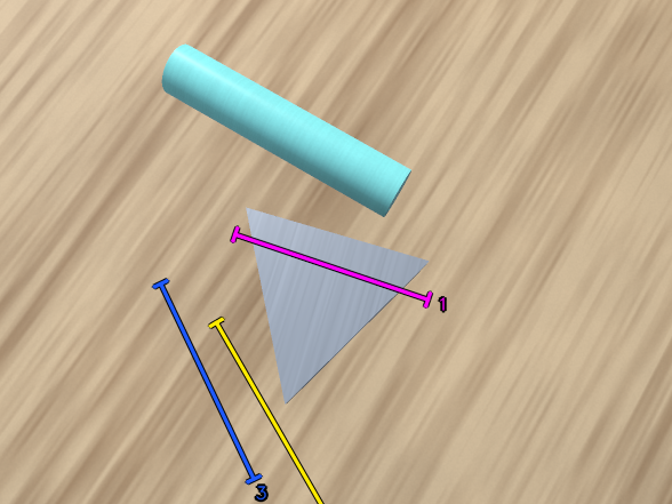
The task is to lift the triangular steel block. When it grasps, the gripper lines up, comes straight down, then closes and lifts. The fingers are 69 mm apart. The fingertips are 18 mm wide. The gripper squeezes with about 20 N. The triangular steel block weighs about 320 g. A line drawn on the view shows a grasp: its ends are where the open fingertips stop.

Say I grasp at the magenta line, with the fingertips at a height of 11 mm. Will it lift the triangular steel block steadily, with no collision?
Yes.
